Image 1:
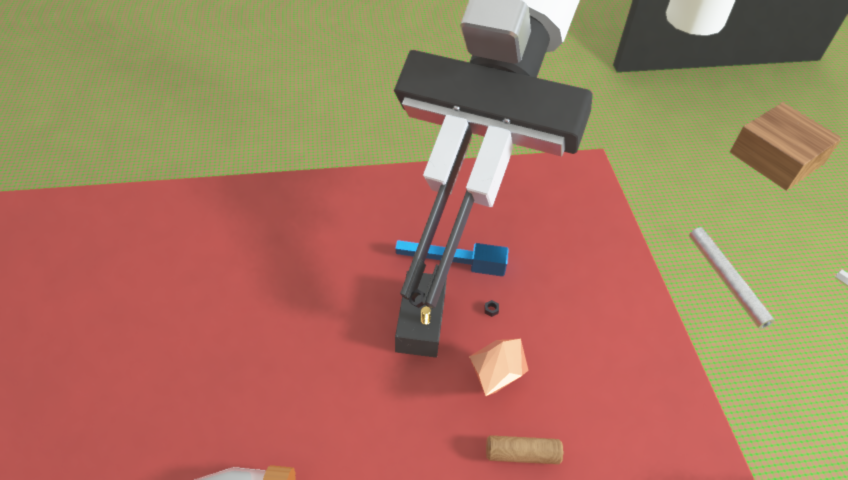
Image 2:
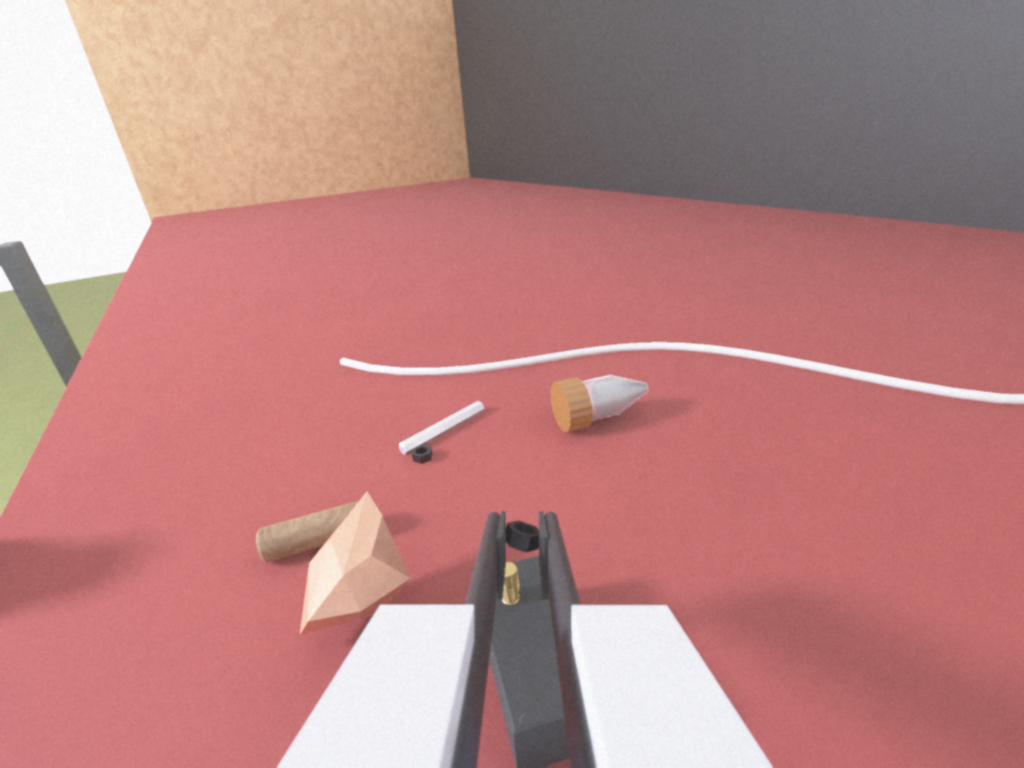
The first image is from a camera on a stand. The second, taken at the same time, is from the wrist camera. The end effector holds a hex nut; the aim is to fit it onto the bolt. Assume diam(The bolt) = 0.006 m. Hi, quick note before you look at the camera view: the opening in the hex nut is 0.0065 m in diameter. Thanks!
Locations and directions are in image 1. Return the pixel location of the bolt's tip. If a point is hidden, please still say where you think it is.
(426, 310)
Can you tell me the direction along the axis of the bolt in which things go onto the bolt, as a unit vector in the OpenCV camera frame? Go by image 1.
[-0.03, 0.64, 0.77]
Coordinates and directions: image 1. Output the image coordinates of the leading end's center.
(419, 300)
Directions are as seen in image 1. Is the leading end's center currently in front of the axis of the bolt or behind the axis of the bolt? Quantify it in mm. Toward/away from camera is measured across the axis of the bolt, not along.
1 mm behind
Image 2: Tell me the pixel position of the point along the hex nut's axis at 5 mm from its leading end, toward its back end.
(524, 528)
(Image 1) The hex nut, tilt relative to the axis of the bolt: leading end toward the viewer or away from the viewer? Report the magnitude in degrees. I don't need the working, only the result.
13.1° away
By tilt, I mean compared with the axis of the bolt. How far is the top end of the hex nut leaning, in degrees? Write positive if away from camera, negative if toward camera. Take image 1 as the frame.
-13.1°
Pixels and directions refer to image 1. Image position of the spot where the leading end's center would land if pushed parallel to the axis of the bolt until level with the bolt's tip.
(419, 308)
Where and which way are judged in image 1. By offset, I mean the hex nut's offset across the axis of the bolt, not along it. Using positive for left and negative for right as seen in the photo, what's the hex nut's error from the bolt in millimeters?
+4 mm
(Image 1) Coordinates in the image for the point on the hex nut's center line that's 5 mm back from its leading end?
(416, 297)
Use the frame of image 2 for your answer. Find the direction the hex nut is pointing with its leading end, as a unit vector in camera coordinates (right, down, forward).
[-0.25, 0.96, 0.12]
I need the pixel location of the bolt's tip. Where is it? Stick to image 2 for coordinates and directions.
(507, 569)
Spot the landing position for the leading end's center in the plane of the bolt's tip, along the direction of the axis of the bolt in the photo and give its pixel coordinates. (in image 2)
(522, 567)
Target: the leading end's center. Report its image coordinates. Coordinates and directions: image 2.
(520, 544)
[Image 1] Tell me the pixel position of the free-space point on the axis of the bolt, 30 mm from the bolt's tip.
(427, 282)
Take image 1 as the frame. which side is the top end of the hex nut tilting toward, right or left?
left
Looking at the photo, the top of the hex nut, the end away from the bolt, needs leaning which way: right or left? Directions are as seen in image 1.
right
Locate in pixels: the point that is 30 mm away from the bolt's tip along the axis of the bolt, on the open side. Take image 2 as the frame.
(499, 492)
